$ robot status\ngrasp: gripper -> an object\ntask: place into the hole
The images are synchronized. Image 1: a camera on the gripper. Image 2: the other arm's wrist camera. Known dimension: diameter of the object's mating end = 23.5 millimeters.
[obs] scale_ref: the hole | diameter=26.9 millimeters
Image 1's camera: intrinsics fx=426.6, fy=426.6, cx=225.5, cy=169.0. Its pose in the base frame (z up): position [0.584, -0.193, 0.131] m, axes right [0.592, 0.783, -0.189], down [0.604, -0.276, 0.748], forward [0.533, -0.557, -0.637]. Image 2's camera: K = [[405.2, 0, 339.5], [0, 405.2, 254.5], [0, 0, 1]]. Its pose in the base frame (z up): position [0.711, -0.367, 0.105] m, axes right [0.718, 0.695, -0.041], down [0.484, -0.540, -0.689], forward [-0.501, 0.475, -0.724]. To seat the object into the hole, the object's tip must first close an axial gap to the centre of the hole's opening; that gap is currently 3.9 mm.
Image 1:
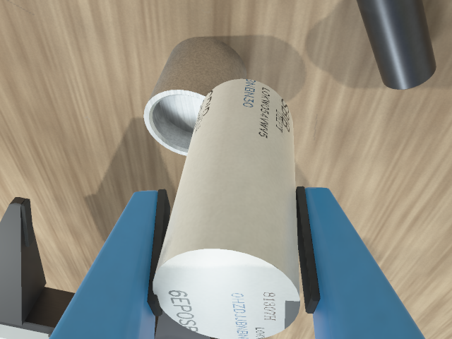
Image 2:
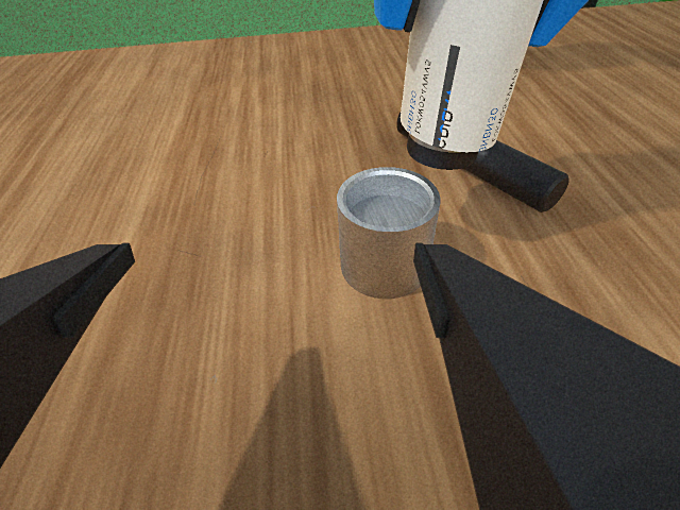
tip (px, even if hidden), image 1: [247, 110]
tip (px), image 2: [440, 153]
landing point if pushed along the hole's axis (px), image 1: [249, 102]
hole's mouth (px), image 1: [187, 126]
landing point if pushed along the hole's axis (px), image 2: [439, 162]
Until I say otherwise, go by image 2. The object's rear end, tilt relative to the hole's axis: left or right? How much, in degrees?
3° right
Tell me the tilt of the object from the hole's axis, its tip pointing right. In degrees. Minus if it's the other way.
-3
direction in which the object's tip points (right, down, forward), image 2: [-0.03, 0.75, 0.67]
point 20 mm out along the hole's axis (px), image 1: [172, 167]
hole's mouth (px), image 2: [388, 196]
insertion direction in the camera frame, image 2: [0.04, 0.69, 0.72]
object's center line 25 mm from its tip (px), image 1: [241, 165]
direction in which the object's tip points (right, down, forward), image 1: [0.10, -0.71, 0.70]
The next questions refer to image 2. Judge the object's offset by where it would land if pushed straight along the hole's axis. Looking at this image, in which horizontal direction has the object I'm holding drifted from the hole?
To the right.
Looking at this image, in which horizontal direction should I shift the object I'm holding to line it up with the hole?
To the left.
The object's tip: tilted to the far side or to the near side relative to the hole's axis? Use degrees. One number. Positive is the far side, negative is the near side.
-5
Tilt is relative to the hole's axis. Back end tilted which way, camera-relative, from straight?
Away from the camera.
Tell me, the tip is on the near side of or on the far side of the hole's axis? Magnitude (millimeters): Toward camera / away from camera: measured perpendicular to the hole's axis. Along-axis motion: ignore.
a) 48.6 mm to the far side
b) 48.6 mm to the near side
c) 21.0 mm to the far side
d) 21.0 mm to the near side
c
